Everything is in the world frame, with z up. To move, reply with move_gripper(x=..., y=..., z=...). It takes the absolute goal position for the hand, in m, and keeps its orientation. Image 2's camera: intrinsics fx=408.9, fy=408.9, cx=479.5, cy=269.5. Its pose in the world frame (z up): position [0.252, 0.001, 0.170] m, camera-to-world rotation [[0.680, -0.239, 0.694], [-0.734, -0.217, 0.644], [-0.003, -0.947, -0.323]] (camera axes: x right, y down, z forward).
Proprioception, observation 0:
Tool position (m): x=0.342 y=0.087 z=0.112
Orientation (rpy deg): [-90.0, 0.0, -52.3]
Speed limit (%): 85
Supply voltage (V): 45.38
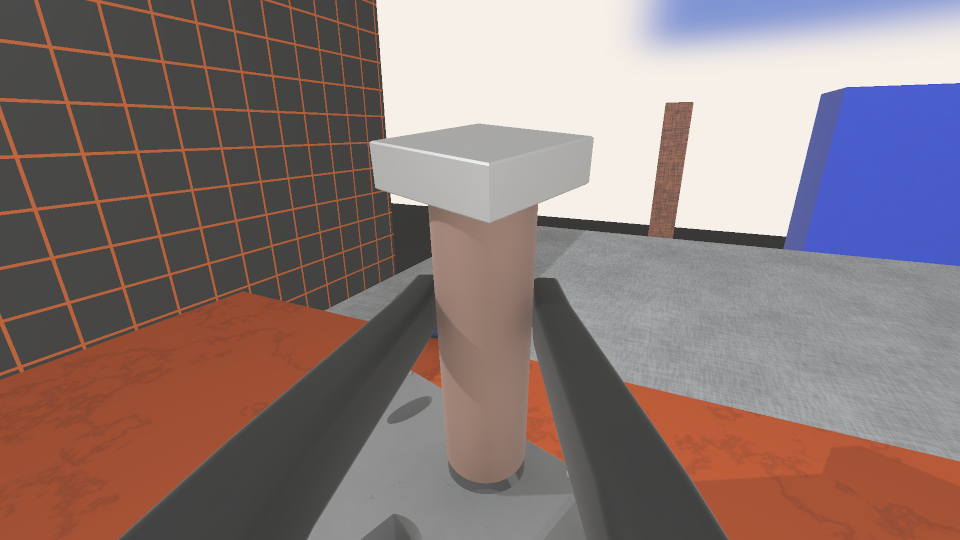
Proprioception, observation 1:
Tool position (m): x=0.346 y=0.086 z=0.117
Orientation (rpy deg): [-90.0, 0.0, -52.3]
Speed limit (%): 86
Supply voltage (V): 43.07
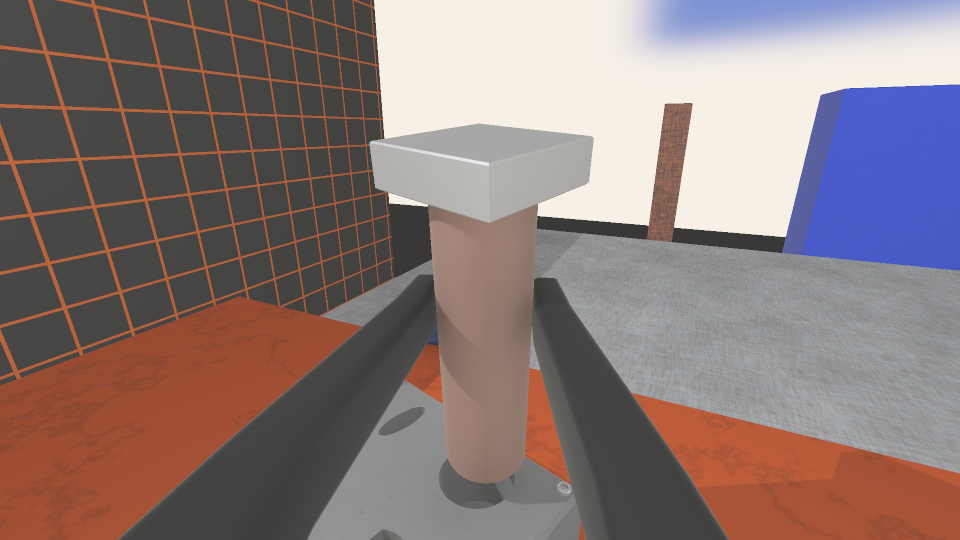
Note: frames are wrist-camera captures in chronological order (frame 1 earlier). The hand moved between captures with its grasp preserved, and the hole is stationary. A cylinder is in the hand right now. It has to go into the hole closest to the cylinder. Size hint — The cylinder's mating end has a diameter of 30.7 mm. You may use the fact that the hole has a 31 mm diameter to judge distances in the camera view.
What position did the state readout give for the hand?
x=0.346 y=0.086 z=0.117

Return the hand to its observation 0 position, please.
move_gripper(x=0.342, y=0.087, z=0.112)
